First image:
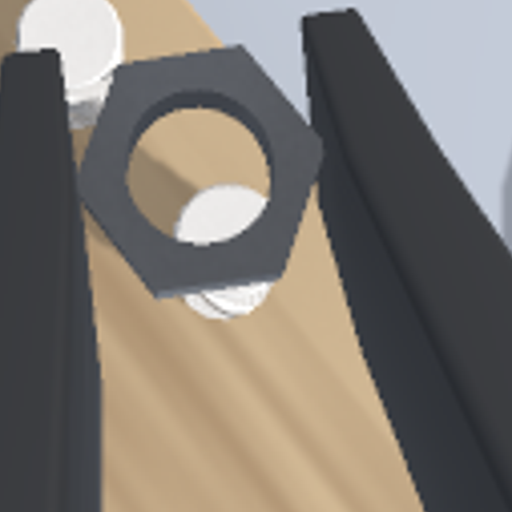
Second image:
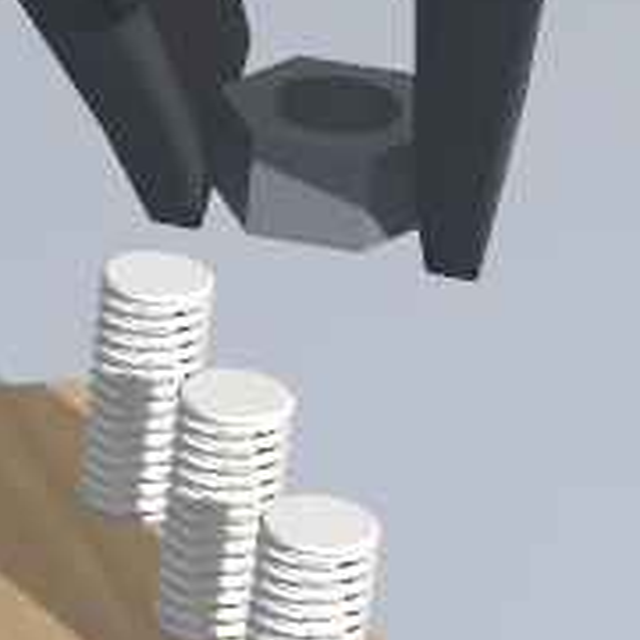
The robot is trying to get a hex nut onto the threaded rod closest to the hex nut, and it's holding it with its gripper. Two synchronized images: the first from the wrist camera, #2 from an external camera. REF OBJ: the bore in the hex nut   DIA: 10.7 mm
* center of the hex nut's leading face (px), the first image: [198, 180]
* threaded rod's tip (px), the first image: [229, 239]
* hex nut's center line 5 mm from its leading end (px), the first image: [198, 171]
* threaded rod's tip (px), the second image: [319, 520]
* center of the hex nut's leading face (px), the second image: [324, 202]
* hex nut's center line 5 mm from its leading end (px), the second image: [330, 145]
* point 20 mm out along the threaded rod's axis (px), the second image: [348, 297]
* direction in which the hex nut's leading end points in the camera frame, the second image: [-0.02, 0.85, 0.52]
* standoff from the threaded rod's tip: 26.9 mm
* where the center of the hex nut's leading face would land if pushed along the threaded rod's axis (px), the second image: [287, 504]
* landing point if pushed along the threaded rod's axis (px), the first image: [191, 224]
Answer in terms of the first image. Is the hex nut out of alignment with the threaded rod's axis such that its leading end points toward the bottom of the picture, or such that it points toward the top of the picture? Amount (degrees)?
up, 1°
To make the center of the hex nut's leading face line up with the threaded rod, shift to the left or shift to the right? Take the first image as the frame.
right
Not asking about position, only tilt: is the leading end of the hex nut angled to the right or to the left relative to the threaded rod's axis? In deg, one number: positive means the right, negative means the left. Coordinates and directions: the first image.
1
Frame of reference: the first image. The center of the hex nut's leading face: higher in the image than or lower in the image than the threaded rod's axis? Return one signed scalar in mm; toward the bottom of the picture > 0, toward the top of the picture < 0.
-1.4
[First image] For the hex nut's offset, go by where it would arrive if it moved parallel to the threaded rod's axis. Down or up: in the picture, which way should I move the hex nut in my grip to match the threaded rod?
down
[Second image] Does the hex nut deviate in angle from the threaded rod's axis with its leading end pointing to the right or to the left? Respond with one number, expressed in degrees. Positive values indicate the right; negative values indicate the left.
1
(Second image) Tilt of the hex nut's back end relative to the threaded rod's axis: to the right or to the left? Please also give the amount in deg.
left, 1°
